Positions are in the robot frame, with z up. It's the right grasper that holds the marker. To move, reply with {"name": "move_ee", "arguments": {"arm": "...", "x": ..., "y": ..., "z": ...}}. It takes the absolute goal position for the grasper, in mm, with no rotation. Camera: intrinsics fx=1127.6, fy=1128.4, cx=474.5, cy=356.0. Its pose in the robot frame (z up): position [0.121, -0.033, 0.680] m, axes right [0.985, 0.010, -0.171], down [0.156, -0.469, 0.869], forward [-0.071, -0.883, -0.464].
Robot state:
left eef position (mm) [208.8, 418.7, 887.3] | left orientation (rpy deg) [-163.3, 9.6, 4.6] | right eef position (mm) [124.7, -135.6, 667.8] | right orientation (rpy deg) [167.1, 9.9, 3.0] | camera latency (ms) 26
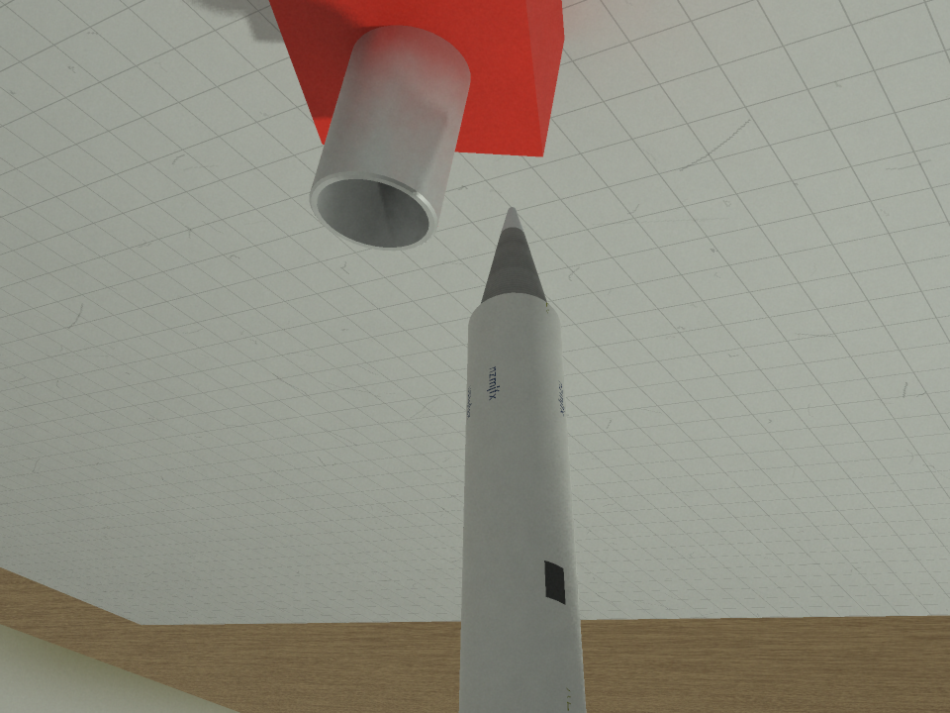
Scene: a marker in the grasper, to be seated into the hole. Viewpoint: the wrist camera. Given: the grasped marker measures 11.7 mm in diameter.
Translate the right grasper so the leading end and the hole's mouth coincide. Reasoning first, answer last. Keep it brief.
Now at [124.7, -135.6, 667.8]
Move by [-21.2, -8.9, -1.8]
x: 124.7 - 21.2 = 103.5
y: -135.6 - 8.9 = -144.5
z: 667.8 - 1.8 = 666.0
Final answer: {"name": "move_ee", "arguments": {"arm": "right", "x": 103.5, "y": -144.5, "z": 666.0}}

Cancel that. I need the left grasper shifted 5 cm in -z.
{"name": "move_ee", "arguments": {"arm": "left", "x": 208.8, "y": 418.7, "z": 837.3}}

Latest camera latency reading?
26 ms
